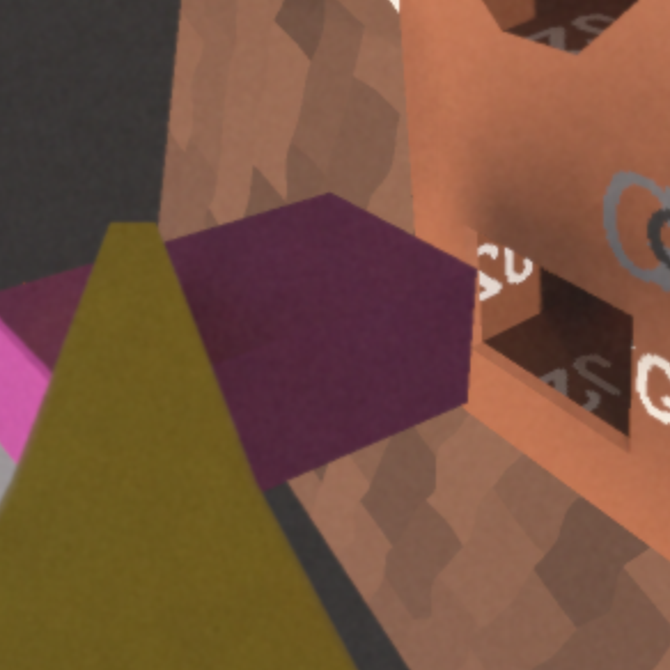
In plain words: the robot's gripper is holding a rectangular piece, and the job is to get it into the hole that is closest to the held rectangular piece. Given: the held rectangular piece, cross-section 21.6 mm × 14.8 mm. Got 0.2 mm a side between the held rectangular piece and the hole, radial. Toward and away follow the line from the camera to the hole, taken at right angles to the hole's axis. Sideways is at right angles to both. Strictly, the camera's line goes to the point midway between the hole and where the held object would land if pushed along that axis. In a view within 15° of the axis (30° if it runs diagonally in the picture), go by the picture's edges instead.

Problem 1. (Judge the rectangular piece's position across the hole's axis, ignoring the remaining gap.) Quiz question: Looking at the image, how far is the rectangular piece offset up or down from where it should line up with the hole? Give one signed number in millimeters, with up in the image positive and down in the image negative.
+10 mm
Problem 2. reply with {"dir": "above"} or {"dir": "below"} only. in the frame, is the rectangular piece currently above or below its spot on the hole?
{"dir": "above"}
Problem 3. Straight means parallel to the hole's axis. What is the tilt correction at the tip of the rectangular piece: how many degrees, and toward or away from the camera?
8° toward the camera
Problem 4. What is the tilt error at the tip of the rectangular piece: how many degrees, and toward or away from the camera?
8° away from the camera
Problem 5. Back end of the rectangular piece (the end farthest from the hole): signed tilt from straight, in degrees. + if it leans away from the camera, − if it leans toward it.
-8°
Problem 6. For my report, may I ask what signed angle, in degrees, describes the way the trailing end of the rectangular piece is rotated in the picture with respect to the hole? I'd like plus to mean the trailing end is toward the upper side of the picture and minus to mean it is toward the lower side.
+3°
